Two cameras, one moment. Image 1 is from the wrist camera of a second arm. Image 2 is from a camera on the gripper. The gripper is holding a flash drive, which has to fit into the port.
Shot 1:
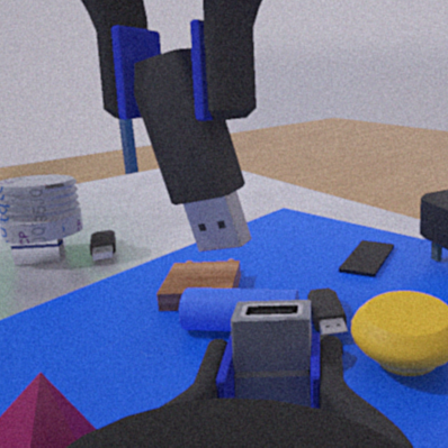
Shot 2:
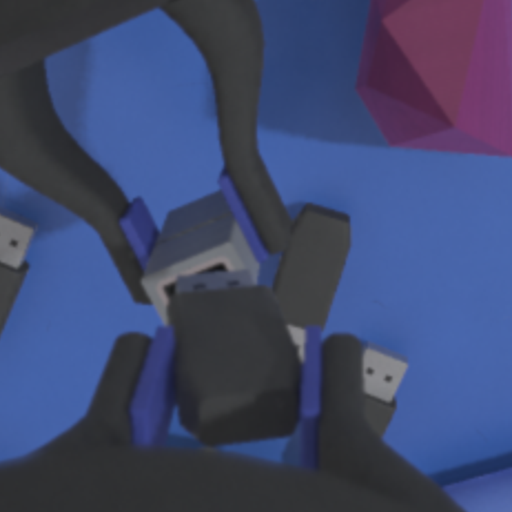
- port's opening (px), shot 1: (272, 310)
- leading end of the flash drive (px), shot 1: (225, 246)
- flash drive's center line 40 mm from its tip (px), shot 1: (167, 69)
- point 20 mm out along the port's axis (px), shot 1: (269, 231)
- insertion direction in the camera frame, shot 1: [0.01, 0.98, 0.18]
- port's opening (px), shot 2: (198, 285)
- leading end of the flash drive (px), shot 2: (213, 284)
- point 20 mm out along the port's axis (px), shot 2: (182, 344)
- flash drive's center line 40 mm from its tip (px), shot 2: (245, 406)
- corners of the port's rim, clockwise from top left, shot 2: (161, 286), (223, 260), (235, 284), (173, 309)
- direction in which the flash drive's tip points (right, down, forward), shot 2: [-0.23, -0.16, 0.96]
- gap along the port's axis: 19.1 mm
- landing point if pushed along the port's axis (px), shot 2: (225, 233)
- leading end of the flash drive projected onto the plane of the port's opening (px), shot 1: (229, 325)
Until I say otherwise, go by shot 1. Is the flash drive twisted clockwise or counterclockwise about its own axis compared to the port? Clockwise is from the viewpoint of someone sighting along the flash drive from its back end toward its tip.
clockwise
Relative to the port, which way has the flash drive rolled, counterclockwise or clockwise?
clockwise
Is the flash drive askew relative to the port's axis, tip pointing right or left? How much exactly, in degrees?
right, 14 degrees
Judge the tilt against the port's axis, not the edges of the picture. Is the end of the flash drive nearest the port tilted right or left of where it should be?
right
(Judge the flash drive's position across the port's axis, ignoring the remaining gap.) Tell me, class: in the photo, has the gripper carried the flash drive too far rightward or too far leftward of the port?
It has carried it too far leftward.
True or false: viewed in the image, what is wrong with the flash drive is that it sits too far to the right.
False
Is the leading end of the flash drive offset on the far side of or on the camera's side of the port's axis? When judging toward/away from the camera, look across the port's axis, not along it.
camera's side
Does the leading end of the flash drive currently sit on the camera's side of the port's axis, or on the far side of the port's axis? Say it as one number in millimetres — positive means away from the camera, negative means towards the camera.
-5.9
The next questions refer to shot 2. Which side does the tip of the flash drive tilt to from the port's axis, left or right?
left
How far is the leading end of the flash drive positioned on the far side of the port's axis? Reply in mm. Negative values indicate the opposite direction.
-11.5
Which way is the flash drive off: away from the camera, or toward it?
toward
